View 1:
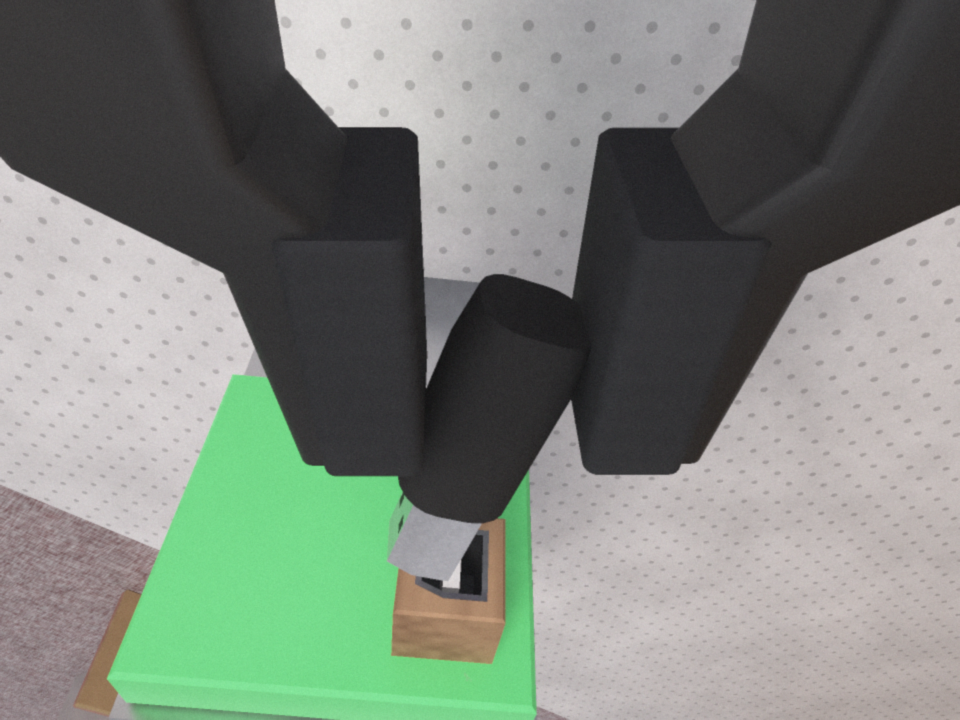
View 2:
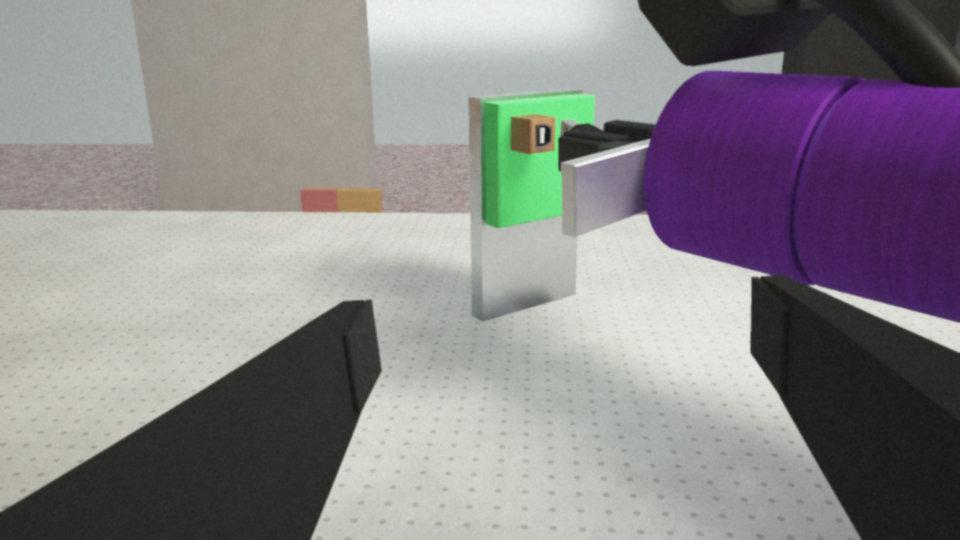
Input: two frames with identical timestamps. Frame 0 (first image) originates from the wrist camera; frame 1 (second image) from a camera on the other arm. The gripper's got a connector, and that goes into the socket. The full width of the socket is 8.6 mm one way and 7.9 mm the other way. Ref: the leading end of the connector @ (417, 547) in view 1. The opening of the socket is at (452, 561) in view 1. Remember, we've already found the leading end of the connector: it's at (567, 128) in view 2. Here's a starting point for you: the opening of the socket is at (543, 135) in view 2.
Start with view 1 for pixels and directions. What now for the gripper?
Tilt the connector's back end 14 deg left and 10 deg toward the camera, pivoting on its leading end. Twist it 3 deg clockwise, as seen from its back end. Shift the connector 4.6 mm right and 4.1 mm away from the camera. Then guide it straight in.
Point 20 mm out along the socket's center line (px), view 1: (467, 475)
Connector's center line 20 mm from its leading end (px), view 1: (477, 429)
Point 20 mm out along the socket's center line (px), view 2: (574, 141)
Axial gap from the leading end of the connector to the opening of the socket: 10.2 mm
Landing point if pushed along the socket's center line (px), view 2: (552, 125)
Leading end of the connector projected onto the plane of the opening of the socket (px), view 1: (414, 586)
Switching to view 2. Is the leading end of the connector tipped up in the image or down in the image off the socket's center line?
Up
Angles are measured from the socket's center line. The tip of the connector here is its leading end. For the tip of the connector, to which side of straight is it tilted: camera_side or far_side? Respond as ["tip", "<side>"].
["tip", "far_side"]
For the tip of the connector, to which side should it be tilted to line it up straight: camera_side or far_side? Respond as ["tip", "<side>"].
["tip", "camera_side"]
